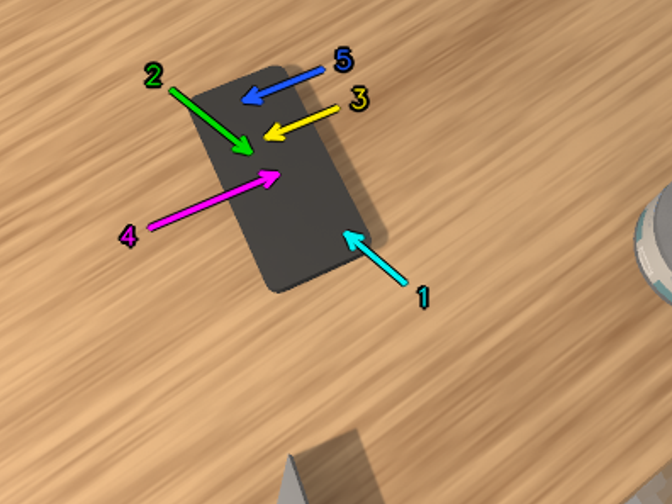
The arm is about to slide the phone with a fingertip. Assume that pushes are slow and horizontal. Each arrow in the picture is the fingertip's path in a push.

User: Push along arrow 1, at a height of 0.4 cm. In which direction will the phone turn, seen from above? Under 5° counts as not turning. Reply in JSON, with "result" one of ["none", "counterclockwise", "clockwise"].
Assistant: {"result": "none"}
